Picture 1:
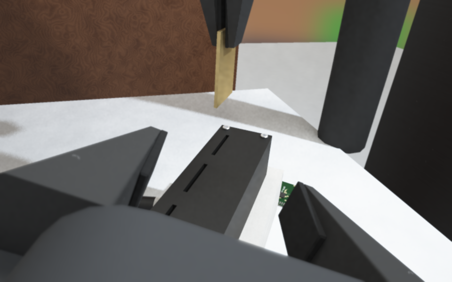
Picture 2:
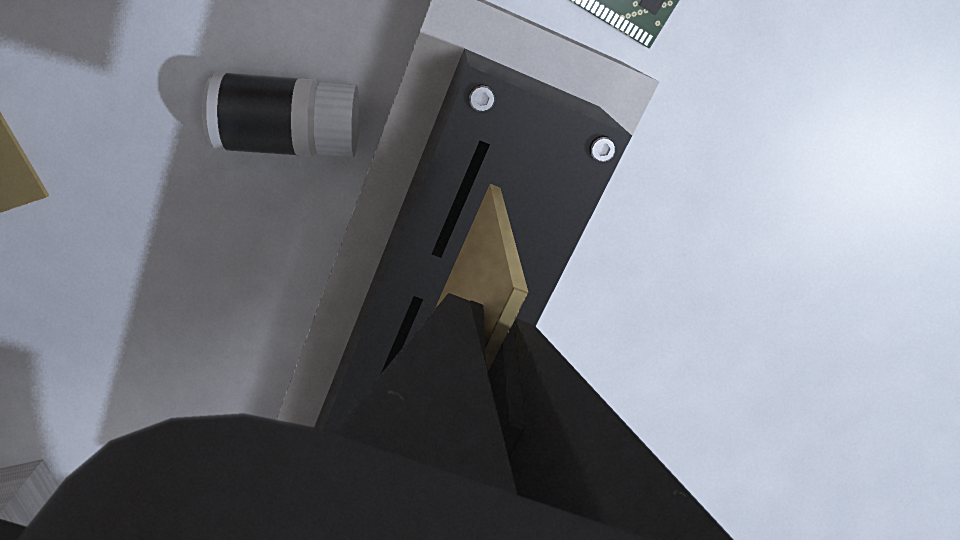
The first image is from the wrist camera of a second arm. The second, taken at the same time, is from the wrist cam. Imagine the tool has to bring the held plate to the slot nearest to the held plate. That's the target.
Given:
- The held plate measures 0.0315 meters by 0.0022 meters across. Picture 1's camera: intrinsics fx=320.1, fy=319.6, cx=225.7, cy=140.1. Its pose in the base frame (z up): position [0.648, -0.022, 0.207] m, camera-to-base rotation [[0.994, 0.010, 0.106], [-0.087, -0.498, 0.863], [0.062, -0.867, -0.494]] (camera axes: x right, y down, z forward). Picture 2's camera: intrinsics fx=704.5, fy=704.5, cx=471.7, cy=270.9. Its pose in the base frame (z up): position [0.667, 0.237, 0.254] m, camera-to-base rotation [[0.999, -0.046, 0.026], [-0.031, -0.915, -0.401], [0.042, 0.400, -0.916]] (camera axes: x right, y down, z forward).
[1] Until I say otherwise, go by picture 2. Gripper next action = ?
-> It's lined up and straight, so slide it straight in.
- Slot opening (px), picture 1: (220, 144)
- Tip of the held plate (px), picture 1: (223, 99)
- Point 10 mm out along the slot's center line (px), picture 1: (221, 132)
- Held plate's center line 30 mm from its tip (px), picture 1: (226, 56)
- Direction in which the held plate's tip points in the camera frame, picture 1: [-0.06, 0.87, 0.49]
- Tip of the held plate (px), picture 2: (464, 254)
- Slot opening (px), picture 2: (459, 201)
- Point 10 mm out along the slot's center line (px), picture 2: (460, 214)
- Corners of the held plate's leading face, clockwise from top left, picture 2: (489, 183), (500, 187), (440, 320), (430, 317)
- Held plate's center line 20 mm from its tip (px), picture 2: (467, 297)
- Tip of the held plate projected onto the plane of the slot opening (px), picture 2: (459, 200)
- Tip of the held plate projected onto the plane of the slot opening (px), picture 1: (220, 144)
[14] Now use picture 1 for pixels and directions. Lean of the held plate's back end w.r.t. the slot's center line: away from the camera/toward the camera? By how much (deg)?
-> 0 degrees
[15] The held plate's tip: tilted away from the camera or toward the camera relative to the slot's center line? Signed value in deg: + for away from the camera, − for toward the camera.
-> 0
